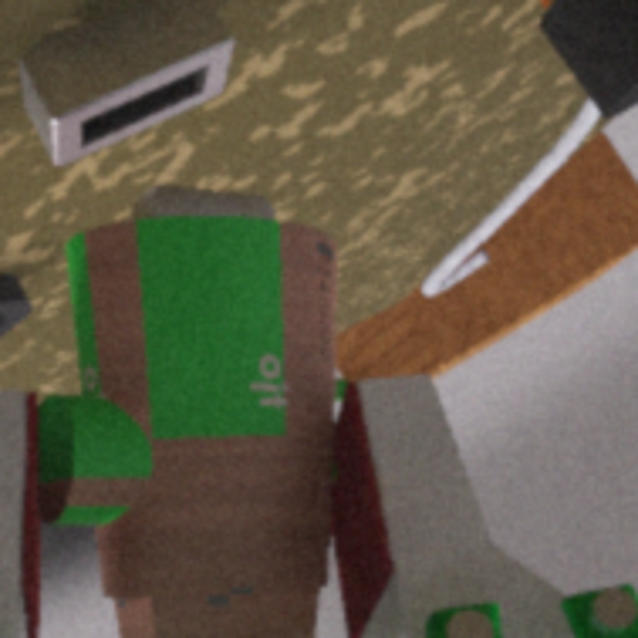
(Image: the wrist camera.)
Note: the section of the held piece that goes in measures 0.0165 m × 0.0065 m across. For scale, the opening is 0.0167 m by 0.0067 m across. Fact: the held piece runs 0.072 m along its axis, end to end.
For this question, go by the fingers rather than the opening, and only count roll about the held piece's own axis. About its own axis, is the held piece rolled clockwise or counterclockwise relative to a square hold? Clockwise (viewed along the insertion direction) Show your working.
Across its tip, its midline runs from (148, 190) to (252, 203)
Square in the fingers, that would run from (142, 198) to (260, 195)
So it's rolled about 23° clockwise
=> clockwise
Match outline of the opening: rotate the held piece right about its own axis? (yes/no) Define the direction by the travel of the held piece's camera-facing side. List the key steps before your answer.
Across its tip, its midline runs from (148, 190) to (252, 203)
Matched to the opening, that would run from (142, 198) to (260, 195)
So it's rolled about 23° right
=> no
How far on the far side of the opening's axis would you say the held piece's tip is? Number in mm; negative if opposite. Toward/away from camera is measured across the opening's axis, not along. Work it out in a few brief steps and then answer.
Tip at (201, 197), opening at (144, 106)
Gap along the axis ≈ 15.0 mm
Pushed straight in, it lands at (145, 97)
Its miss has a component of 7.5 px to the near side
Scale that way ≈ 2.82 px/mm
Offset = 7.5 / 2.82 = 2.7 mm
=> -2.7
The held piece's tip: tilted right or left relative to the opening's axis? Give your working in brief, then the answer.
Tip at (201, 197)
50 mm back along its center line: (218, 616)
If it were straight, that would be at (406, 560)
The difference has a component of 189.9 px left
At about 9.03 px/mm, that's 189.9 / 9.03 = 21.0 mm
Its back end leans asin(21.0 / 50) = 25° that way, so its tip points right
=> right
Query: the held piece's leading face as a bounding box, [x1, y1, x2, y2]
[137, 183, 264, 210]
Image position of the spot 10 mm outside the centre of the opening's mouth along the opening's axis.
(181, 171)
